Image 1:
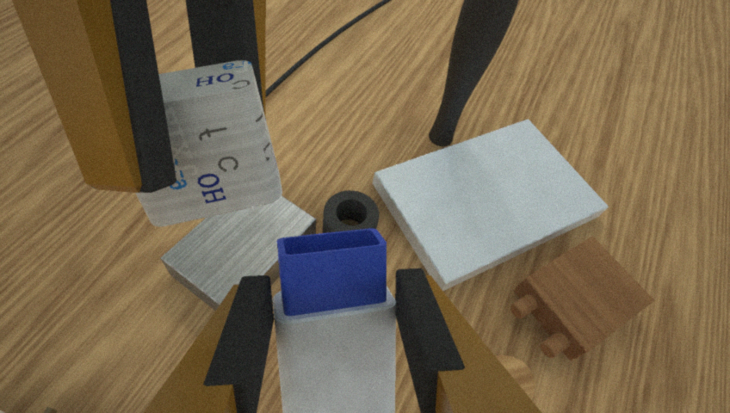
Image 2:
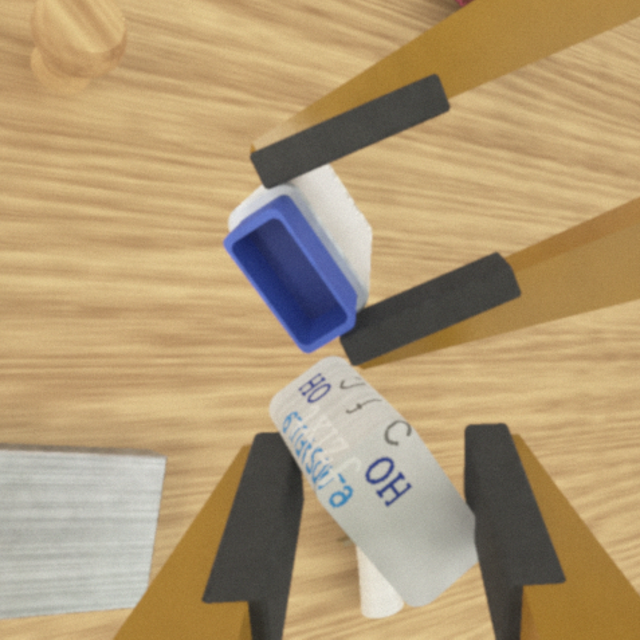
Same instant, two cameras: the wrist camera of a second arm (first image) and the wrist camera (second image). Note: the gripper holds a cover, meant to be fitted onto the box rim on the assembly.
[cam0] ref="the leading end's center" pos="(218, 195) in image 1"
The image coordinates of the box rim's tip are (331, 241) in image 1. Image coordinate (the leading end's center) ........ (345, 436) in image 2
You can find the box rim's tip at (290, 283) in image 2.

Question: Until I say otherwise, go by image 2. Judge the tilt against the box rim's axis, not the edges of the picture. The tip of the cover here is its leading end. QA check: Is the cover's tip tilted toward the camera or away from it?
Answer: The tip is tilted 7° away from the camera.

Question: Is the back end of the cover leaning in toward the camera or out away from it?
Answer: toward
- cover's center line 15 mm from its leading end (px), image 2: (378, 479)
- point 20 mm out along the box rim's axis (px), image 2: (274, 323)
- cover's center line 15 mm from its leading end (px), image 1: (196, 136)
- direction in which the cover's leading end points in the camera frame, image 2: [-0.42, -0.26, 0.87]

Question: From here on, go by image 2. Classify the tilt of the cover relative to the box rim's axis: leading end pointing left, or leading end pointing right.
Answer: left

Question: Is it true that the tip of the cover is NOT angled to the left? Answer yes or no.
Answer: no

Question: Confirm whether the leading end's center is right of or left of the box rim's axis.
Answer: right

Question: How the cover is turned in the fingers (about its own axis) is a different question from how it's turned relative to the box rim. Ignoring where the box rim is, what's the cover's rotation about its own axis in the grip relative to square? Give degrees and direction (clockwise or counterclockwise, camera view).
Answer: 31° counterclockwise

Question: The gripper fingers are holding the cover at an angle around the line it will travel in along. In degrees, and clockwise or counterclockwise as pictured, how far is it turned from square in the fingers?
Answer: 31 degrees, counterclockwise
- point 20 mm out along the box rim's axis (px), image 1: (327, 157)

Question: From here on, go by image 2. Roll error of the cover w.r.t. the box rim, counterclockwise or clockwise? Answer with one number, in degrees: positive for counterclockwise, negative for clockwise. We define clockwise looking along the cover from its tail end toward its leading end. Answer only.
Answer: -1
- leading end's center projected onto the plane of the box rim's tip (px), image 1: (224, 245)
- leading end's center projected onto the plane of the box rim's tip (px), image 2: (348, 404)
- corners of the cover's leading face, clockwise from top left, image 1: (157, 190), (278, 165), (284, 201), (149, 230)

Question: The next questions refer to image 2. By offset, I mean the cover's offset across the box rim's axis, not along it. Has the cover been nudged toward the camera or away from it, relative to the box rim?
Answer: Away from it

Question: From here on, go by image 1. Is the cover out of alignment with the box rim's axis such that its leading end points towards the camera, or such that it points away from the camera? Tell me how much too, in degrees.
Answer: 19° away

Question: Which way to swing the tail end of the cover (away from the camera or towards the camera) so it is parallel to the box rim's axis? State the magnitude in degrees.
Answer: 19° away
